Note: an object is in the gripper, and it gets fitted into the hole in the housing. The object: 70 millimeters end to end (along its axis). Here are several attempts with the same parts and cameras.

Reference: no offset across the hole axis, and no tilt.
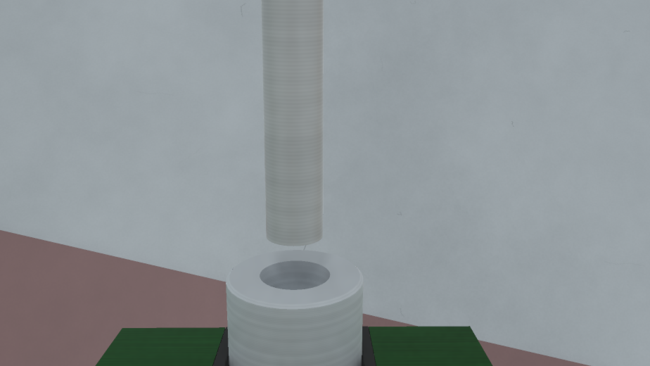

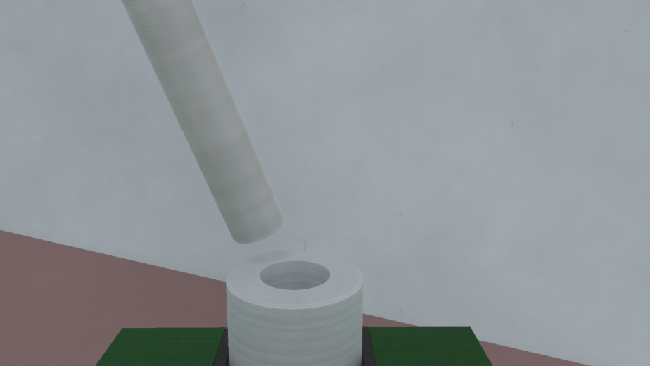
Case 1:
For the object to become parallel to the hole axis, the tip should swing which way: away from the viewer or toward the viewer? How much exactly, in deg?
Toward, 10°
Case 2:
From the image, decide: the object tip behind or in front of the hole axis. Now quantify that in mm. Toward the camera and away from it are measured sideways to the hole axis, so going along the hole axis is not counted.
Behind, 2.6 mm
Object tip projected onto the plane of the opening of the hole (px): x=259, y=266

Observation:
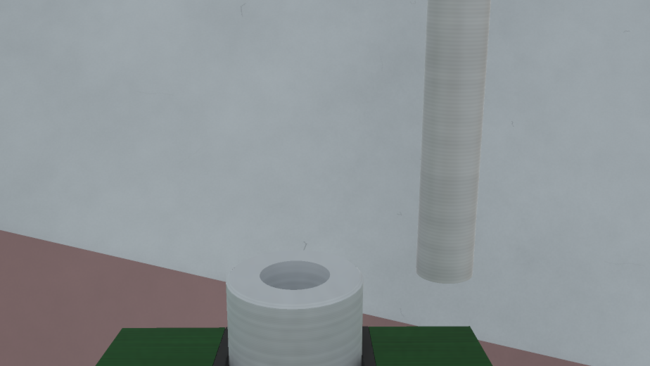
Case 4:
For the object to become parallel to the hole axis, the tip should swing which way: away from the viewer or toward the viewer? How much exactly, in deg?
0°
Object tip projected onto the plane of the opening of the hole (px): x=443, y=277

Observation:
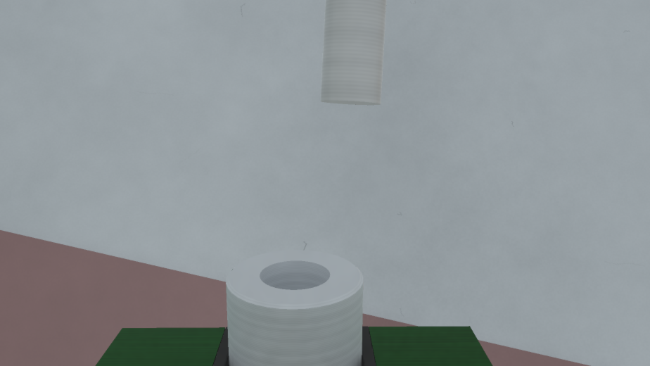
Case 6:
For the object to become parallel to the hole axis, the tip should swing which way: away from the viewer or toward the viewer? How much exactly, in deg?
Away, 14°
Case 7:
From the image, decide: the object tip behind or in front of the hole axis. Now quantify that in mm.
In front, 1.0 mm
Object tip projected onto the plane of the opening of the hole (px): x=348, y=278

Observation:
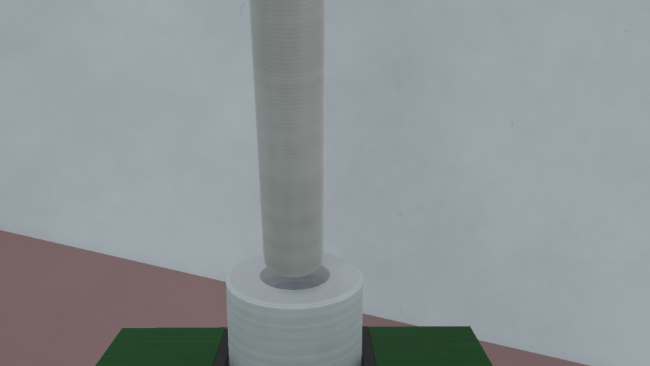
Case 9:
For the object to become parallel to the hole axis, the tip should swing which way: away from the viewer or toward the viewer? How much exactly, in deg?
Toward, 19°
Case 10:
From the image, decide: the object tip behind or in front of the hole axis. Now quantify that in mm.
In front, 5.0 mm
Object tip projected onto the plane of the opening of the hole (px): x=294, y=294

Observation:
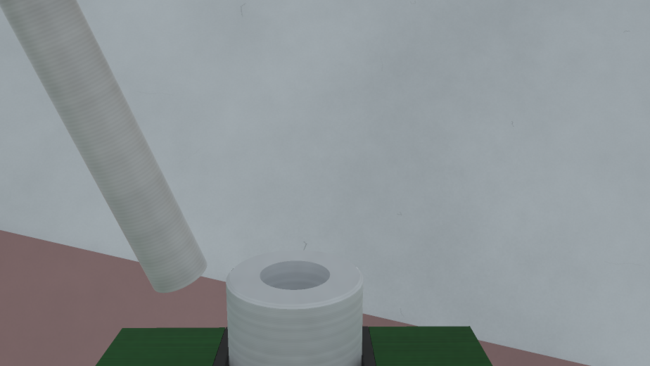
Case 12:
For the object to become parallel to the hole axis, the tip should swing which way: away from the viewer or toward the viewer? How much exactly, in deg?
Toward, 6°
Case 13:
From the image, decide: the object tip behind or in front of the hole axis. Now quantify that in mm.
In front, 1.3 mm
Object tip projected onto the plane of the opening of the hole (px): x=180, y=285
